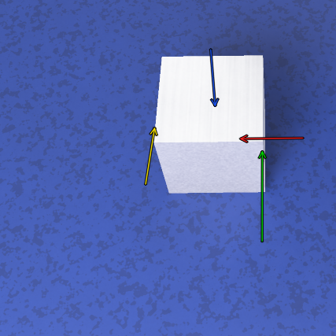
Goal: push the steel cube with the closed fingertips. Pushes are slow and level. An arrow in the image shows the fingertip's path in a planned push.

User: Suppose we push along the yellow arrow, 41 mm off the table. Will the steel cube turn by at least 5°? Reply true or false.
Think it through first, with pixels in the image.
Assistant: The push goes from (145, 184) to (154, 128).
In the image, it goes mostly up.
The center of mass is at (214, 126). Projected to the push's height, it's at (211, 104).
The push's line passes left of the center of mass.
Pushing up, left of the center of mass, turns it clockwise.
Answer: true
